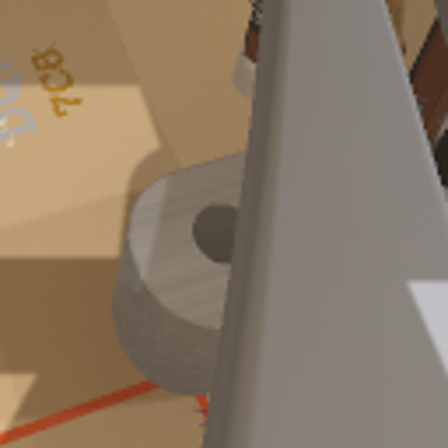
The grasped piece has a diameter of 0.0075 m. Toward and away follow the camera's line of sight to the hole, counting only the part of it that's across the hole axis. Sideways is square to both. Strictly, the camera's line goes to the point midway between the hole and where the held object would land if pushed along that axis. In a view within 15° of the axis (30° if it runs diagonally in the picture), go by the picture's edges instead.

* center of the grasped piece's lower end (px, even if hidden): (256, 82)
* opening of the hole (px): (224, 233)
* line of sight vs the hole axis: 27 deg
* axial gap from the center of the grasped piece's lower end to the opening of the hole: 30 mm
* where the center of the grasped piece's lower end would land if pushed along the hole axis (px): (225, 177)

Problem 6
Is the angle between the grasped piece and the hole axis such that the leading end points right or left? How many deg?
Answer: Unclear from this view: probably between 6 deg left and 32 deg right. I'd look again from closer, or from another side.

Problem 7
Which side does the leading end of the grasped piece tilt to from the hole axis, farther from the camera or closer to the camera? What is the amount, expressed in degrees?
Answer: Unclear from this view: probably between 12 deg closer and 26 deg farther. A closer look or another angle would help.

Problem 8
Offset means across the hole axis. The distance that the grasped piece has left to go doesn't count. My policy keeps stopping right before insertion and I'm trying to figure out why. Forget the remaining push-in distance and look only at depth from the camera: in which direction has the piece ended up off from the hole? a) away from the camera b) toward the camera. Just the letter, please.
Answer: a

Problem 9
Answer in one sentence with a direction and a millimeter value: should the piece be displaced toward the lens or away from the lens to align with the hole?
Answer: It should be displaced 10 mm toward the lens.
